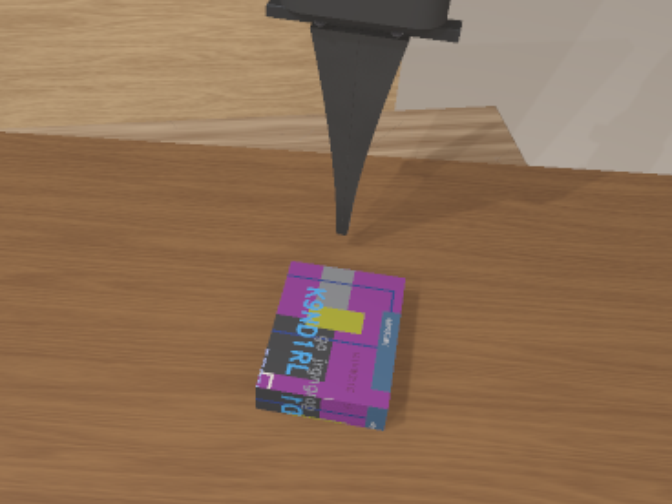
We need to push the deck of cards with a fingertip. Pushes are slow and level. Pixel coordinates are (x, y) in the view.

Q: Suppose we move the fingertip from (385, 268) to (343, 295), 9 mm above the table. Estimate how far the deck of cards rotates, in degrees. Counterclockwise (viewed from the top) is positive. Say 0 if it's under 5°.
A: 7
